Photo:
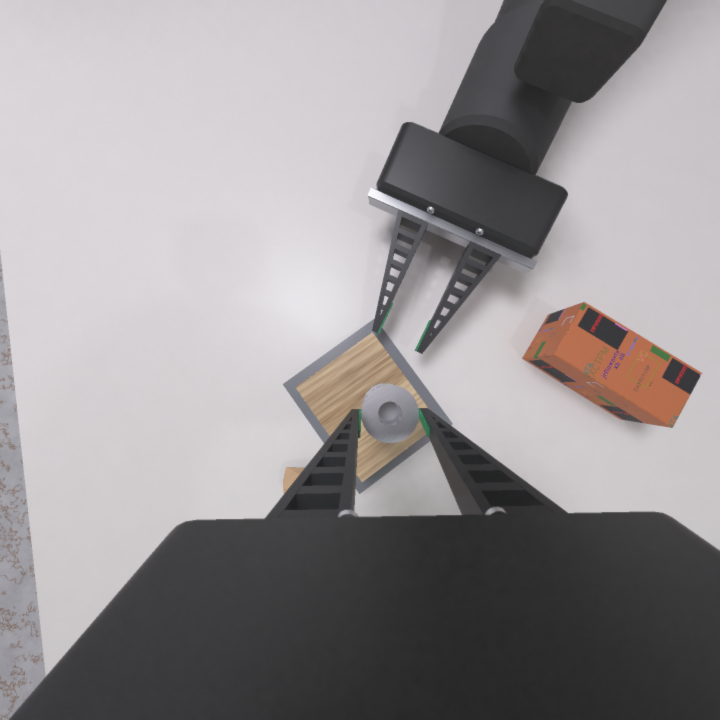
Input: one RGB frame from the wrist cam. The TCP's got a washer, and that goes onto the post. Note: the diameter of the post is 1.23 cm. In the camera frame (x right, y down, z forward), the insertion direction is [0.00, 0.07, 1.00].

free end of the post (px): (388, 410)
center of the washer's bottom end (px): (389, 412)
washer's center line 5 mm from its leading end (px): (390, 413)
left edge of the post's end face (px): (377, 410)
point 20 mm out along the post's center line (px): (391, 415)
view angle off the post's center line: 8°
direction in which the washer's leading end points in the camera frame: [0.00, 0.07, 1.00]
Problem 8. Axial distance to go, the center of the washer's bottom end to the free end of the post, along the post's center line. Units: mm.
Hard to tell when looking along the axis: probably 0 to 13 mm. A side view would settle it.
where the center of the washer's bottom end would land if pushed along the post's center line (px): (388, 410)
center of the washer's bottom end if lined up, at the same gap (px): (389, 412)
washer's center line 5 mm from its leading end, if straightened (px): (390, 413)
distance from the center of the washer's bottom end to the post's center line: 0.0 mm
